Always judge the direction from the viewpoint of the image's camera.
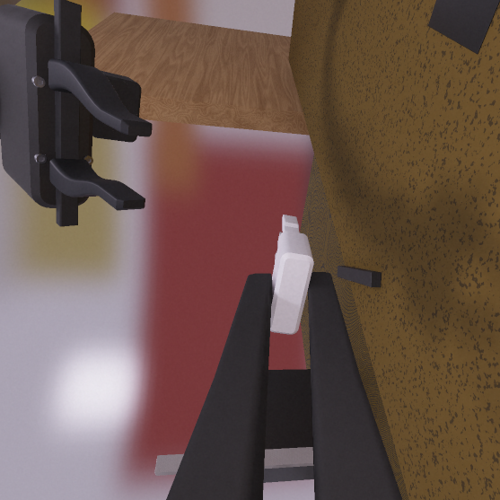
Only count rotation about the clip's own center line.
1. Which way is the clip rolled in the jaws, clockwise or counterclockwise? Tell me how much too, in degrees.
clockwise, 13°
